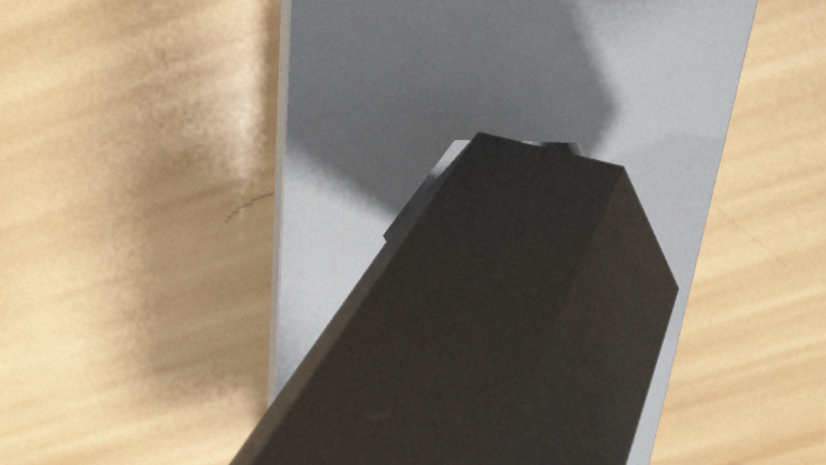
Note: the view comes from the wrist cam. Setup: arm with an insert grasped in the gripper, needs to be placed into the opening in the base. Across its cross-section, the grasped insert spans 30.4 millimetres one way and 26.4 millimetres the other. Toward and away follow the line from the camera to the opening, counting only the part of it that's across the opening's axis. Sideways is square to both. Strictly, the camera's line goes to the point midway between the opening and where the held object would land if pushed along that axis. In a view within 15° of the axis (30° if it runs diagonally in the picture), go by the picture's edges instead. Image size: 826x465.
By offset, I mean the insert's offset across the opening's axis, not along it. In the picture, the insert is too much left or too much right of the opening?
Too much right

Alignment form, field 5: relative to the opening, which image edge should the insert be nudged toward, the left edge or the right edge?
Left edge

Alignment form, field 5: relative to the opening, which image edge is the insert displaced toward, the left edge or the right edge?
Right edge

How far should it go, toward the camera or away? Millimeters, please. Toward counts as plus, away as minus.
-5.8 mm

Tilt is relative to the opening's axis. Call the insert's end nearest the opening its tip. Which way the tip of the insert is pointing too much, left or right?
It points too much to the right.

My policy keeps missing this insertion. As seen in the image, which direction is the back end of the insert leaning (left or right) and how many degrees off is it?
Left, 30 degrees

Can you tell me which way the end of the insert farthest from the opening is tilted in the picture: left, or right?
Left
